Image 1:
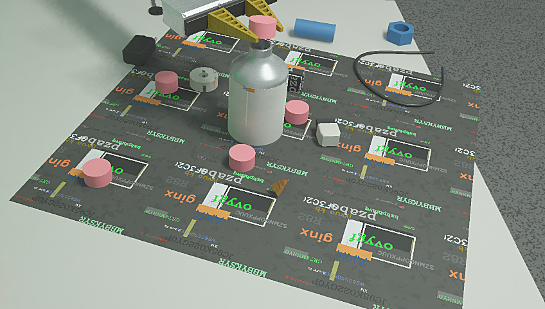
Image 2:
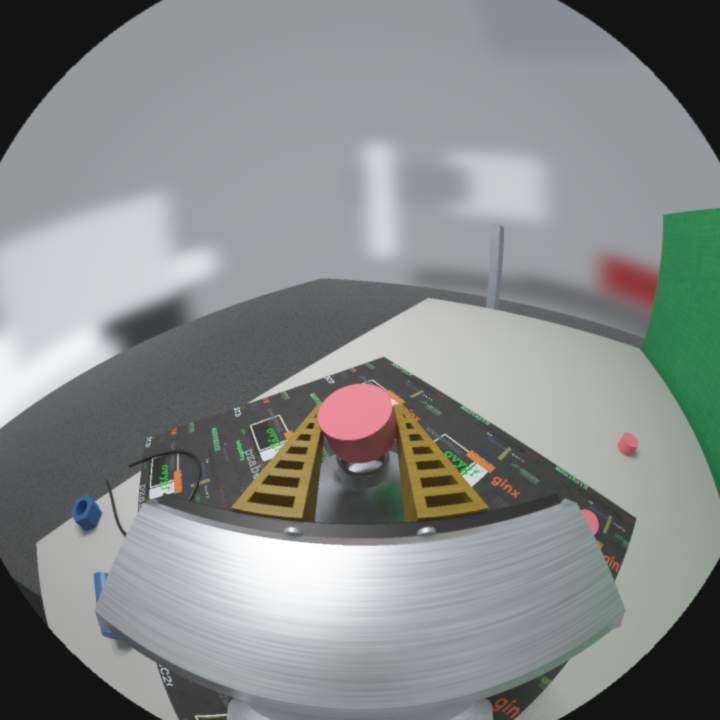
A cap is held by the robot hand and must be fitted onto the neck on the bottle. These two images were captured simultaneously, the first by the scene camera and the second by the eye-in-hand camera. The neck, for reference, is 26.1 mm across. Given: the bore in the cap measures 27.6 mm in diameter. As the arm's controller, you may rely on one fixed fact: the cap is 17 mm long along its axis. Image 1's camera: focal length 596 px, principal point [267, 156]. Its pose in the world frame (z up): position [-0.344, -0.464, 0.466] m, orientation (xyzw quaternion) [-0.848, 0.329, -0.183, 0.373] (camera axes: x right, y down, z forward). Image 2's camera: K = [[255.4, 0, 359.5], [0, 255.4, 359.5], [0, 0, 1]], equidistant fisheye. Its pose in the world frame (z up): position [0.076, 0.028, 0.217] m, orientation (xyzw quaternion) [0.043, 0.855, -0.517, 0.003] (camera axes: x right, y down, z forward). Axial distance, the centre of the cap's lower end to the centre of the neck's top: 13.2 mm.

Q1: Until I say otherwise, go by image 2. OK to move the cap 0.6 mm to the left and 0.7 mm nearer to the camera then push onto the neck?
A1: Not yet. Tilt the cap's upper end 9.0° to the right and 7.4° further from the camera, pivoting on its bottom. Then make that move, and guide it straight on.
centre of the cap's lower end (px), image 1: [261, 34]
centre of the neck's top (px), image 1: [260, 44]
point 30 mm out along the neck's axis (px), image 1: [262, 20]
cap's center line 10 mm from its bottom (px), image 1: [262, 25]
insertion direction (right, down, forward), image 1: [-0.07, 0.75, 0.65]
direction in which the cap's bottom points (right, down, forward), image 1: [-0.10, 0.87, 0.49]
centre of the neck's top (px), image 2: [362, 455]
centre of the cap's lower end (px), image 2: [362, 434]
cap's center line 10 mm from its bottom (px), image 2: [357, 420]
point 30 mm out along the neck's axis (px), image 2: [359, 406]
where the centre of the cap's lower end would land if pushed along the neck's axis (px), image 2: [363, 454]
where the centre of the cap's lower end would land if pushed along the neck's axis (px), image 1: [260, 45]
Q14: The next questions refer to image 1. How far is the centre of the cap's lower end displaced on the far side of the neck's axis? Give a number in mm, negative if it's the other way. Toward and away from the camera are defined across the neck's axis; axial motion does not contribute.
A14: -0.9
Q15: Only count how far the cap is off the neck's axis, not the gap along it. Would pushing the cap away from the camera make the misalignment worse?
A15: No
